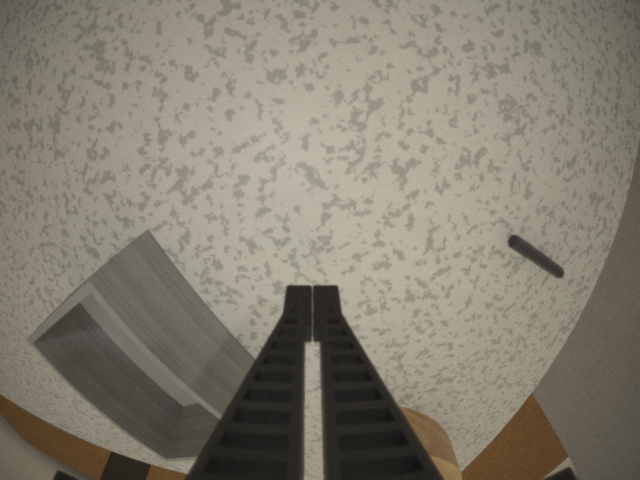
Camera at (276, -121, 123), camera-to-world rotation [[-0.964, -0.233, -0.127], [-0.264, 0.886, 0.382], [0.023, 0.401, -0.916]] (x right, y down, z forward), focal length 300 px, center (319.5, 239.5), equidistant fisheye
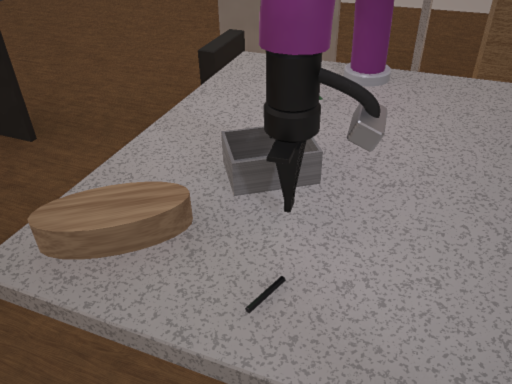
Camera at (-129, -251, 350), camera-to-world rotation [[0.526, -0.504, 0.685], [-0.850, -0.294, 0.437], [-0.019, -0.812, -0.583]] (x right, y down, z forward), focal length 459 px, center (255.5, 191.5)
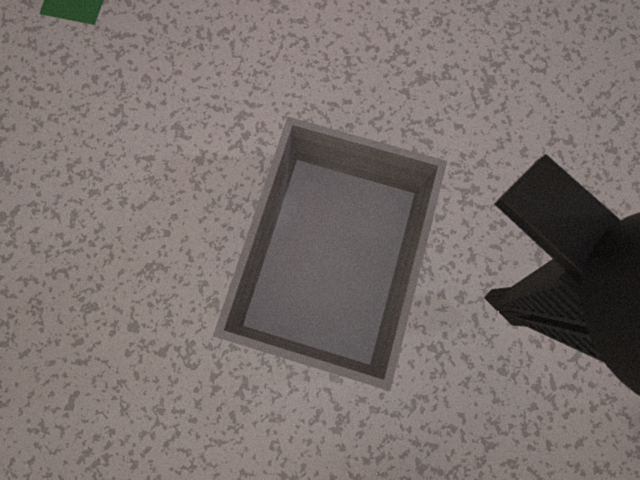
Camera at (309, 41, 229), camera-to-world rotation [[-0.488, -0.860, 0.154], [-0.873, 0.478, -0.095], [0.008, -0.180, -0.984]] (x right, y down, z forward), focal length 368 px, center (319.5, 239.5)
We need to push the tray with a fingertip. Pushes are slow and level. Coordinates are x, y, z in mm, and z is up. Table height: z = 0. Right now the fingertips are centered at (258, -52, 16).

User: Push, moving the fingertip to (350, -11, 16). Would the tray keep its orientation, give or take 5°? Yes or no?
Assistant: No

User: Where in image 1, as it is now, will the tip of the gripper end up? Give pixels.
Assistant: (123, 309)

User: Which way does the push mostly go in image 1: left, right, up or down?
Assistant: left

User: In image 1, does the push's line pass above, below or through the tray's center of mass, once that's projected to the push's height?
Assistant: Above it
